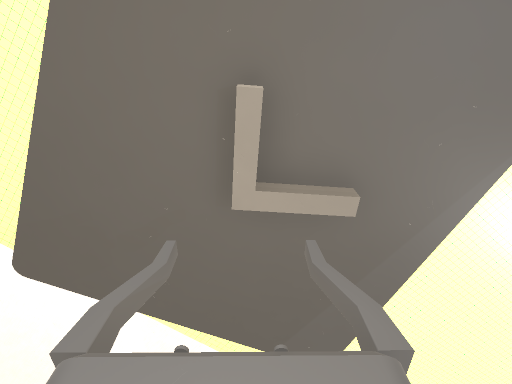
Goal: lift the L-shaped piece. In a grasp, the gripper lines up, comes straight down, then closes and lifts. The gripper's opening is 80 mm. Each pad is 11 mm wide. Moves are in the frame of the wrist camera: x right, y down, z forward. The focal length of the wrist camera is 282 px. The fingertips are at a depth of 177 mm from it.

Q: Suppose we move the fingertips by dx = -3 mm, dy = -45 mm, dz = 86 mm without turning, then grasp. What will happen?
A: The fingers miss it, and close on air.

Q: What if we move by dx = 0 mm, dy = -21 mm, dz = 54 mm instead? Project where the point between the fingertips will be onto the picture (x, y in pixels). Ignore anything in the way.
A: (244, 209)

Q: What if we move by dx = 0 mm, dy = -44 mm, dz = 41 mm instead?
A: (243, 179)

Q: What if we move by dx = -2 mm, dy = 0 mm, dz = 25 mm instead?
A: (239, 240)

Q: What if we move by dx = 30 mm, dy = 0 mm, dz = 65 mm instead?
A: (280, 232)

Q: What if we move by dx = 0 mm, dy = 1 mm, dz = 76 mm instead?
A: (245, 232)

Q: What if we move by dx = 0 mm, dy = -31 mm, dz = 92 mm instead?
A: (246, 196)

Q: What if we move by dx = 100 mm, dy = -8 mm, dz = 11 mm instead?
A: (393, 232)

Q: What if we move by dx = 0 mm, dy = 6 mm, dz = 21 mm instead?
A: (242, 250)
